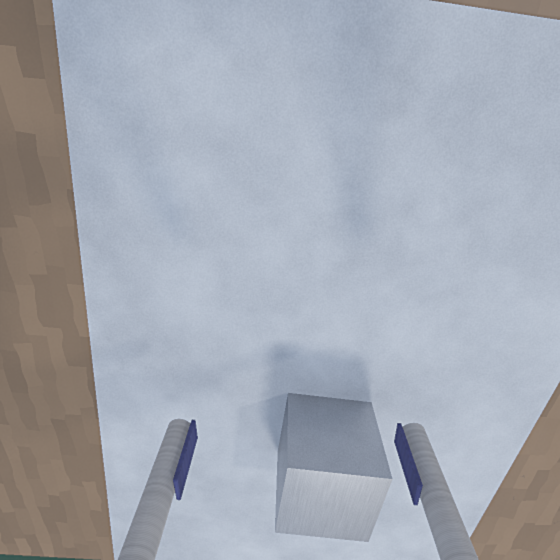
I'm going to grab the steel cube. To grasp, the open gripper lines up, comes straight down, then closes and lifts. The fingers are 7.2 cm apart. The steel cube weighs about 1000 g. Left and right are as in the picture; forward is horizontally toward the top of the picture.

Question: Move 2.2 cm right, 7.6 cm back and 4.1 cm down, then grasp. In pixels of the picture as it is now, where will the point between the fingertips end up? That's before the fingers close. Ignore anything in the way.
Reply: (332, 473)

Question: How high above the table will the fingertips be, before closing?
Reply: 3.2 cm

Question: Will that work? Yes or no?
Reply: Yes

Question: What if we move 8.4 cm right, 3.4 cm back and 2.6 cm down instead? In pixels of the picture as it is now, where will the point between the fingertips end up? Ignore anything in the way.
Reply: (476, 442)

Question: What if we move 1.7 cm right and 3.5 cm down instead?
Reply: (333, 368)
